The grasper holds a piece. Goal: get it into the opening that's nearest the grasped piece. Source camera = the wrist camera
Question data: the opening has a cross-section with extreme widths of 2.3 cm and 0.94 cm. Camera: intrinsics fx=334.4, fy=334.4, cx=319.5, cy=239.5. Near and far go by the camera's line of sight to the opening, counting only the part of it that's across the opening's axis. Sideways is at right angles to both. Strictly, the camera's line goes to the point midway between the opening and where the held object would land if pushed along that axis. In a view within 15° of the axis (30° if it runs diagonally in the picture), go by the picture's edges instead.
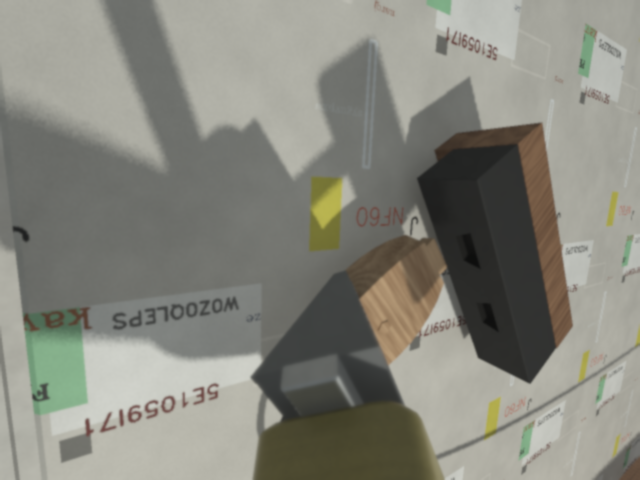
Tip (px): (434, 250)
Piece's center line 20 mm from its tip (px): (406, 279)
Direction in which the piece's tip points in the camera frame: [0.71, -0.68, 0.18]
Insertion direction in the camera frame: [0.74, -0.57, 0.35]
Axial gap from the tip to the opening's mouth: 18.4 mm
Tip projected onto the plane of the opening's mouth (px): (457, 228)
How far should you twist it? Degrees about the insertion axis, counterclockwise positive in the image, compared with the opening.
+7
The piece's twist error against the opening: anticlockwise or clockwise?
The twist error is clockwise.
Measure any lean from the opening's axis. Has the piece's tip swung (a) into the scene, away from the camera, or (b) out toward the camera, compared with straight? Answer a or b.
b
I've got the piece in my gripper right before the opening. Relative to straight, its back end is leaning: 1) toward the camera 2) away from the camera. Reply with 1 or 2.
2
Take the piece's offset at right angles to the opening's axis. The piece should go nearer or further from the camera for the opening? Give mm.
Further, 7.5 mm.
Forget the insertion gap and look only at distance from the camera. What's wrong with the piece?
Too close to the camera.
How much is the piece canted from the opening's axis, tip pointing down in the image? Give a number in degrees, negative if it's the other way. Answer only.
-3
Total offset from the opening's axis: 13.2 mm
